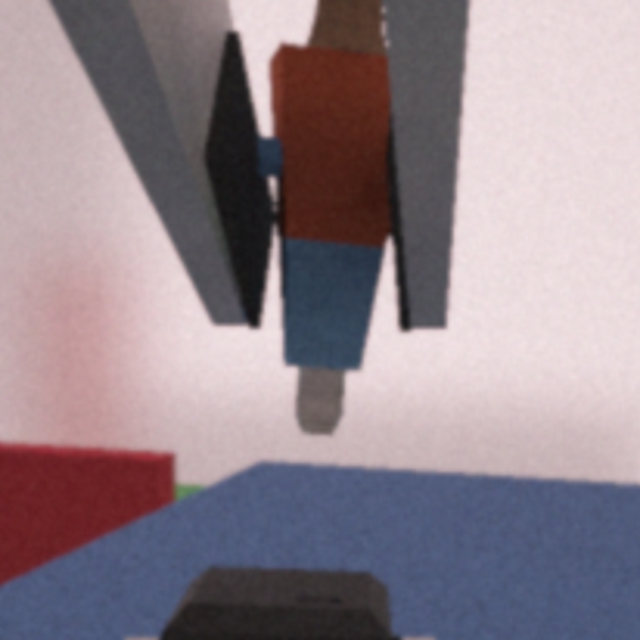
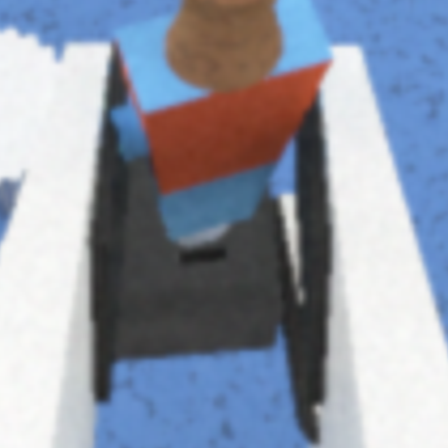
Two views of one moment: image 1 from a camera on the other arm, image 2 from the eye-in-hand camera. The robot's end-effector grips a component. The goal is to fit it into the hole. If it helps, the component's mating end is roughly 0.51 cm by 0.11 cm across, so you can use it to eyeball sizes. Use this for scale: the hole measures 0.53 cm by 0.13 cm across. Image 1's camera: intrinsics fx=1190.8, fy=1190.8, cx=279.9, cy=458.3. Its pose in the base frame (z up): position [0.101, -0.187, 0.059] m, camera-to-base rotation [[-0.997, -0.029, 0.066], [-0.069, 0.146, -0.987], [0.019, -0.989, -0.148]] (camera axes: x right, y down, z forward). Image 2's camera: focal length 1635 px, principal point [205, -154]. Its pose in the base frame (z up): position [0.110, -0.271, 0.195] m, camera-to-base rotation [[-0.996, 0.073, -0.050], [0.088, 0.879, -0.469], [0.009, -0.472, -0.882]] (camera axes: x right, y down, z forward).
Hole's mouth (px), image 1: [318, 599]
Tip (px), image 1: [317, 434]
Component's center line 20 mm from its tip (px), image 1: [331, 241]
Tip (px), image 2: [201, 239]
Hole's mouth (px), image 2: [202, 255]
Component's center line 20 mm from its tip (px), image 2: [211, 148]
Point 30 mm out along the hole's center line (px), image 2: [204, 166]
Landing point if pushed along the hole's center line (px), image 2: [200, 287]
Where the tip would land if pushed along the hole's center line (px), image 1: [312, 607]
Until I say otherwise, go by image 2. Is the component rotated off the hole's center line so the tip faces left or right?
Left
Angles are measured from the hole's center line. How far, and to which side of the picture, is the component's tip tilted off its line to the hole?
2° to the left
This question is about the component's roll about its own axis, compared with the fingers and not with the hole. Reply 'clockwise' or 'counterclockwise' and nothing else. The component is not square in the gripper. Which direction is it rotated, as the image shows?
counterclockwise
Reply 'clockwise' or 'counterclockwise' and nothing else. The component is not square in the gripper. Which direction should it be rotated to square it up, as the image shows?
clockwise
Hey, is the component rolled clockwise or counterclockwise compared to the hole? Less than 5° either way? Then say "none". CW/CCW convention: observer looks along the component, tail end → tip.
Counterclockwise
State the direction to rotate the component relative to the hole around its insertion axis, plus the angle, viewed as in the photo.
clockwise, 14°
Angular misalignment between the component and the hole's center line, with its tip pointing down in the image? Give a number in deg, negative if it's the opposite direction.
6
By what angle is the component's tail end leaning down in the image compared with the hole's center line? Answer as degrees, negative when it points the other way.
-6
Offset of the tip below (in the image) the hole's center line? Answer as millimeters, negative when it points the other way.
3.3
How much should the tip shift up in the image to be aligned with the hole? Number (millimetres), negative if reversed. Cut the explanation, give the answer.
3.3
